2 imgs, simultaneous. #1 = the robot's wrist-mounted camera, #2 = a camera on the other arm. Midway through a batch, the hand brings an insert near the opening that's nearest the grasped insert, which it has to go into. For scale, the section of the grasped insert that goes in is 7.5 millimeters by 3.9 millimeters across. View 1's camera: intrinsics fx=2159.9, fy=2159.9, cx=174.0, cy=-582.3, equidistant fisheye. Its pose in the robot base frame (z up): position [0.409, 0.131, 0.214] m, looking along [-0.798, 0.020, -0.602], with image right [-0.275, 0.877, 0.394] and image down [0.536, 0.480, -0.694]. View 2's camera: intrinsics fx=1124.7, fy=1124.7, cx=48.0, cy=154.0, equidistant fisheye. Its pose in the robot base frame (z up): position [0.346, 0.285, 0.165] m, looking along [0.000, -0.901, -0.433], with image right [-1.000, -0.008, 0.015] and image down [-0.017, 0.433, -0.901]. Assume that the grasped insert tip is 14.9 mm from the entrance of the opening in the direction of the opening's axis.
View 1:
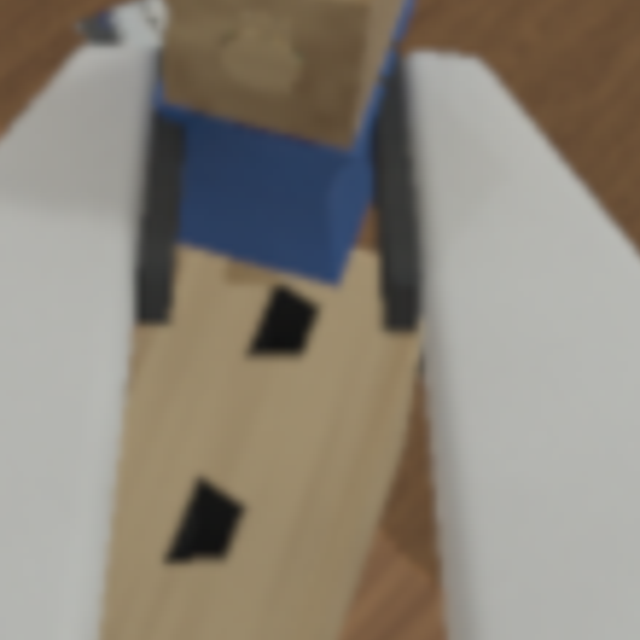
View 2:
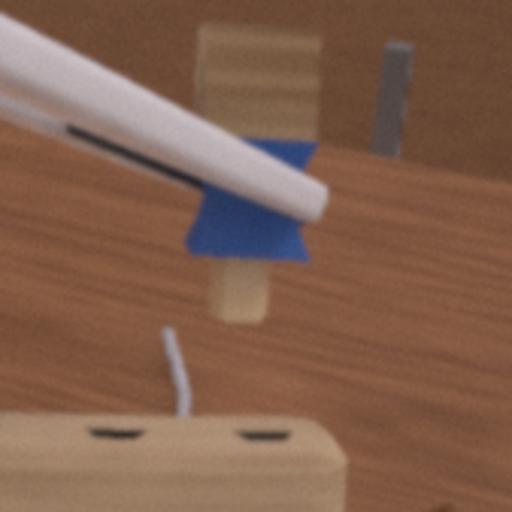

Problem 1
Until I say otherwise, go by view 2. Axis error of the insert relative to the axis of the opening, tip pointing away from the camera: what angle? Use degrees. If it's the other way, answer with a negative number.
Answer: 1
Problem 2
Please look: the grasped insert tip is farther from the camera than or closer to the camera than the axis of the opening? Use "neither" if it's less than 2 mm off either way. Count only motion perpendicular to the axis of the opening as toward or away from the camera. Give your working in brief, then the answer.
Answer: View 2: tip at (239, 319), opening at (264, 435)
View 1: tip at (265, 255), opening at (286, 324)
Let g be the gap along the axis, d the offset away from view 2's camera, and s the offset to the right in view 2
s ≈ -3.9 mm
In view 2 it looks 14.4 mm out along the axis: 0.96 g + 0.27 d = 14.4
In view 1 it looks -1.9 mm across the axis (right is positive): -0.93 d + 0.36 s = -1.9
Solving: g = 14.8 mm, d = 0.5 mm
So: neither
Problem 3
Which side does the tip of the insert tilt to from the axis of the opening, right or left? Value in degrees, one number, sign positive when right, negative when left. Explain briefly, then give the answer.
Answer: Tip at (239, 319)
30 mm back along its center line: (255, 81)
If it were straight, that would be at (245, 81)
The difference has a component of 10.3 px right
At about 8.0 px/mm, that's 10.3 / 8.0 = 1.3 mm
Its rear end leans asin(1.3 / 30) = 2° that way, so its tip points left
So: -2
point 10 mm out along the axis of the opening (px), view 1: (291, 255)
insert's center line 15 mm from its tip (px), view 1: (278, 126)
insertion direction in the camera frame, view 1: [0.00, 0.83, 0.56]
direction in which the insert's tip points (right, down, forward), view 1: [-0.03, 0.85, 0.53]
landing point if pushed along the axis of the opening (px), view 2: (234, 433)
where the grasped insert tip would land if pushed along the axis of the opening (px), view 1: (259, 360)
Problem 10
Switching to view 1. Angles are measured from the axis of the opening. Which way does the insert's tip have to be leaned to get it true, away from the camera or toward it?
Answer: Away
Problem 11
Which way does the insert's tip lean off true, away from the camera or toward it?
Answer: Toward
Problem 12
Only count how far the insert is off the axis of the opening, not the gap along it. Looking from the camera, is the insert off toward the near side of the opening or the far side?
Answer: Near side
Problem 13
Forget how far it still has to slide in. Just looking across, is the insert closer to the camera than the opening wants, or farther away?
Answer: closer
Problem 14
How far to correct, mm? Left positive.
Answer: -1.9 mm
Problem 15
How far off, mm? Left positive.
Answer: 1.9 mm
